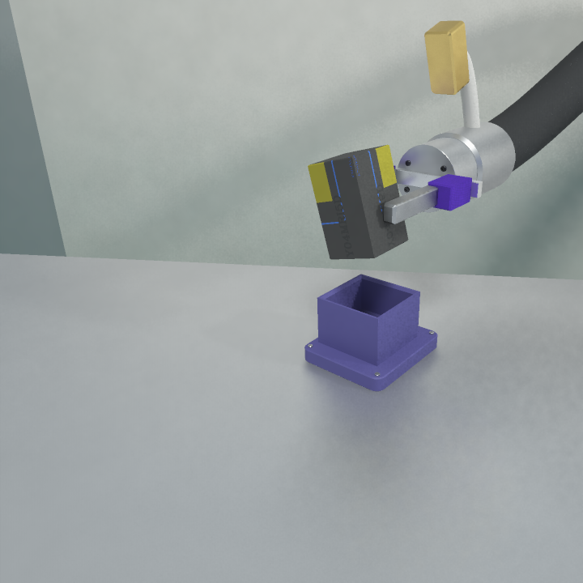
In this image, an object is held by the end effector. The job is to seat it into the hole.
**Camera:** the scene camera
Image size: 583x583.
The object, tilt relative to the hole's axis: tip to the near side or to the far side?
near side

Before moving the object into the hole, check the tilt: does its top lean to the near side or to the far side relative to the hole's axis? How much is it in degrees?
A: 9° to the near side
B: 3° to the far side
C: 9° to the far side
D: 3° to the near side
C

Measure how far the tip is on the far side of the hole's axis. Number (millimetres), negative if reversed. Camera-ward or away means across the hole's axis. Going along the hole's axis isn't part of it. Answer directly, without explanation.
+1.3

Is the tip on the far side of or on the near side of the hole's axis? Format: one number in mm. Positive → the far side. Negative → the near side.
+1.3

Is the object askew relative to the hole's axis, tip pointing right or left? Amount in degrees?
right, 13°

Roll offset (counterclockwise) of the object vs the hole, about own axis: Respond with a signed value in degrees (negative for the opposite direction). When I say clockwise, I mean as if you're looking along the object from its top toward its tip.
-1
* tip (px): [369, 250]
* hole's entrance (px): [368, 294]
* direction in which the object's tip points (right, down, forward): [0.25, 0.94, 0.26]

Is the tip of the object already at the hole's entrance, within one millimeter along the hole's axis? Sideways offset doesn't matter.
no
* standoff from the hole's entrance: 36.7 mm
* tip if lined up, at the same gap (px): [369, 250]
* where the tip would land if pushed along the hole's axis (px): [368, 293]
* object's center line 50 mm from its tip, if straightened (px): [370, 185]
